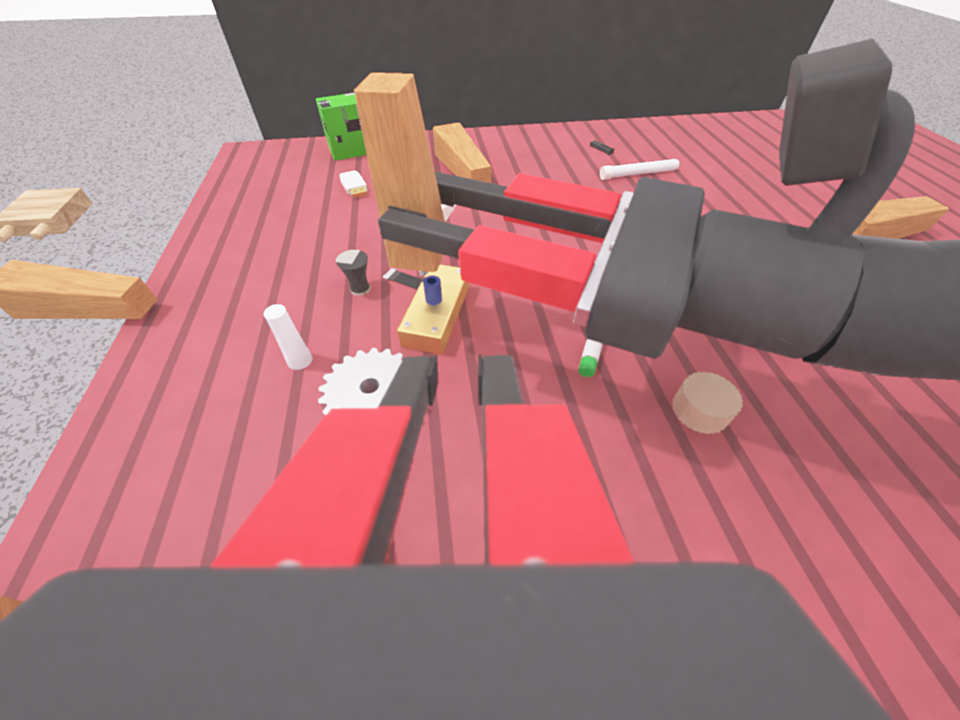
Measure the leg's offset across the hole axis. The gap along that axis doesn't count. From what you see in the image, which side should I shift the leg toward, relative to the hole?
The right

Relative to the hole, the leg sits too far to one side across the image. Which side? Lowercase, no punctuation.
left

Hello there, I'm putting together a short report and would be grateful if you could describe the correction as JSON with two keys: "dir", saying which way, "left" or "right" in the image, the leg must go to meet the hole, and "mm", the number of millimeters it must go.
{"dir": "right", "mm": 4.5}

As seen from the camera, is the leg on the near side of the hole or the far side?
far

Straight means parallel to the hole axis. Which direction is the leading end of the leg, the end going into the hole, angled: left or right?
right

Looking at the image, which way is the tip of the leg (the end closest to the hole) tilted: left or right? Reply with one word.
right

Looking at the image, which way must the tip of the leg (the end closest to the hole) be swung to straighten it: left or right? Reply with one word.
left

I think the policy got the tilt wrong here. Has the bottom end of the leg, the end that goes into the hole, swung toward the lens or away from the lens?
away

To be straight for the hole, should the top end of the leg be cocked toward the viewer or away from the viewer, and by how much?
Away from the viewer, 1.8°
